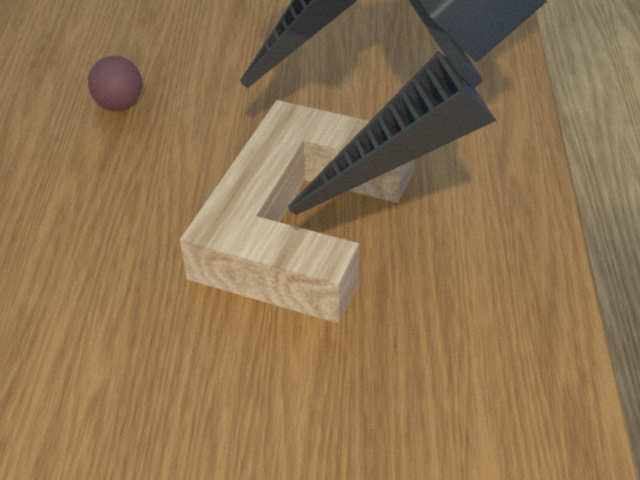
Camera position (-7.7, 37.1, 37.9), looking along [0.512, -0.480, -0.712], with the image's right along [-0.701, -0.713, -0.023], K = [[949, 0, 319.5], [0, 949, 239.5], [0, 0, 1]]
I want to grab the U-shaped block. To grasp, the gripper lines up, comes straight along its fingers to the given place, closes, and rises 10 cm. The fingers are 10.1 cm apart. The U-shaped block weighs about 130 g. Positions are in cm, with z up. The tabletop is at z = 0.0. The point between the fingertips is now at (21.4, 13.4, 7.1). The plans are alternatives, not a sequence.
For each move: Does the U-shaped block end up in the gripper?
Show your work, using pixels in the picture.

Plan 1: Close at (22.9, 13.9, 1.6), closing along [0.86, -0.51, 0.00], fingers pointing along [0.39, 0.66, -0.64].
Open fingertips: (232, 155) and (266, 277)
Their height above the table: 1.6 cm
Way in: a finger hits the U-shaped block at (305, 253).
Answer: No.

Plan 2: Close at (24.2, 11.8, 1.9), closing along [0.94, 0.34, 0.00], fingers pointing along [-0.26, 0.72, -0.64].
Open fingertips: (184, 155) and (340, 204)
Their height above the table: 1.9 cm
Way in: clear.
The fingers overlap it by 2.1 cm from their tips.
Width at the pads: 3.1 cm
Once gripped, the pads press on it about 5° from head-on.
Weight: about 130 g
Center of mass: (292, 199)
The pads can hold that.
Answer: Yes.
